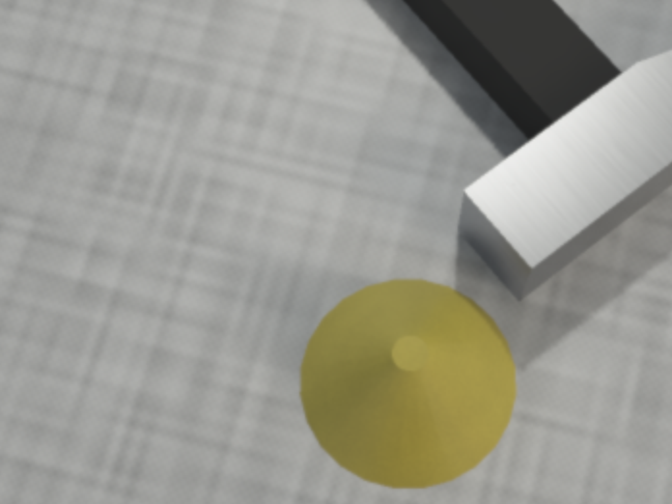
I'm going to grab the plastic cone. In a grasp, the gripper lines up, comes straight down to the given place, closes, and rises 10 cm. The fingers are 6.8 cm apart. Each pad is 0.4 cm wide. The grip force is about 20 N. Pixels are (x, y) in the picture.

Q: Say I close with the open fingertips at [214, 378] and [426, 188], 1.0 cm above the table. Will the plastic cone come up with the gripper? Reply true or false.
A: false
